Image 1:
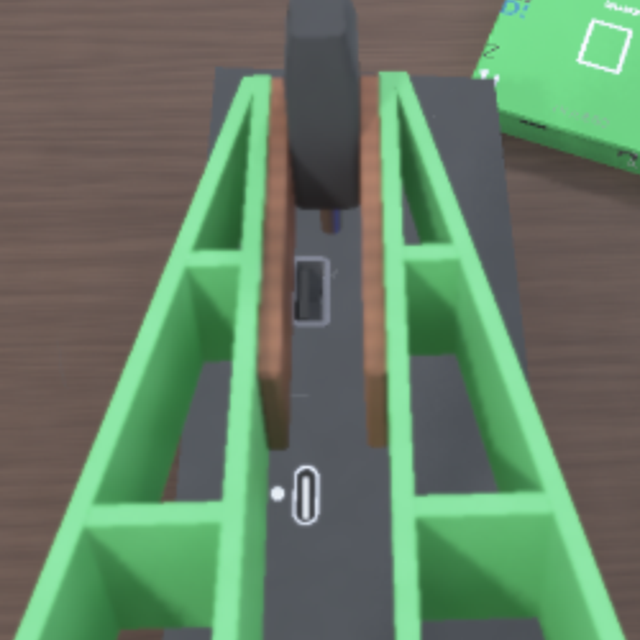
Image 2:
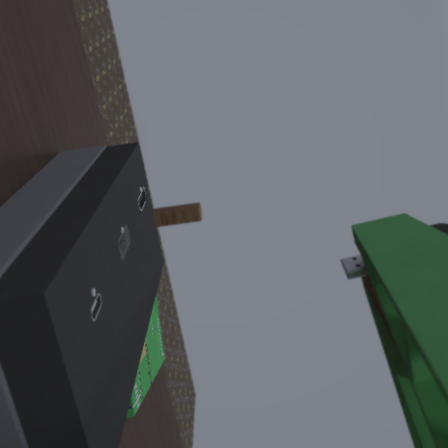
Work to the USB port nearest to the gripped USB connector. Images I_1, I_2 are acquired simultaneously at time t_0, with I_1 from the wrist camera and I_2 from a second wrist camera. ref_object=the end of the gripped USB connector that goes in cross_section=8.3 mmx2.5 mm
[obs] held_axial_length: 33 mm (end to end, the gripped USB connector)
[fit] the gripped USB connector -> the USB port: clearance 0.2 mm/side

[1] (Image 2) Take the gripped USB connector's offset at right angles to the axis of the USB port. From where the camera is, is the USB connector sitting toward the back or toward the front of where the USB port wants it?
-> back

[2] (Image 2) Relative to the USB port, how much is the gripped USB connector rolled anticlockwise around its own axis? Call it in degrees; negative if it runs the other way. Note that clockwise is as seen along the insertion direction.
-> 0

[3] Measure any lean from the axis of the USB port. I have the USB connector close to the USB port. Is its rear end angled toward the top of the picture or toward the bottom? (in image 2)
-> Top

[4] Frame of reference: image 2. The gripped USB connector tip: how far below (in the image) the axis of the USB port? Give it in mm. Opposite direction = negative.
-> -1.4

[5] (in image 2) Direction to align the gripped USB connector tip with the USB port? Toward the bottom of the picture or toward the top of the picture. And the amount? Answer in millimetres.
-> down, 1.4 mm

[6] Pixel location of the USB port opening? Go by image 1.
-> (306, 495)

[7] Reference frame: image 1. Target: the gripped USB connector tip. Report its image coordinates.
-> (331, 208)

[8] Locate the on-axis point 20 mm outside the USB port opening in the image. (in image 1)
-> (312, 424)

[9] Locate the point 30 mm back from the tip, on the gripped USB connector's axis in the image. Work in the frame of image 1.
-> (319, 25)

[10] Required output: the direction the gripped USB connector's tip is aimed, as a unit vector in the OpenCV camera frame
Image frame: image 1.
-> [0.02, 0.72, 0.69]

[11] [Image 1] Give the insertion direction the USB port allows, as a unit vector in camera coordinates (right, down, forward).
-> [-0.08, 0.72, 0.69]

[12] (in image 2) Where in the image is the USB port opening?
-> (96, 307)

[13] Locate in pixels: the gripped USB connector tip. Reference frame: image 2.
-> (344, 269)

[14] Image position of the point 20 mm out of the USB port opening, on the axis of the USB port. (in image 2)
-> (174, 297)

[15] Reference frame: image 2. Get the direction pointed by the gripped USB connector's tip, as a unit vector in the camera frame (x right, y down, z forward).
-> [-0.97, 0.23, 0.08]

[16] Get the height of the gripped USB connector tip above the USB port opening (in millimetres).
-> 63.1 mm

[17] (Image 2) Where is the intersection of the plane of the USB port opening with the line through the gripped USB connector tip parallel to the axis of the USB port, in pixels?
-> (99, 300)

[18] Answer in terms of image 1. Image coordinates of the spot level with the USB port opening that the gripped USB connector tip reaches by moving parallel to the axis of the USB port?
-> (308, 474)
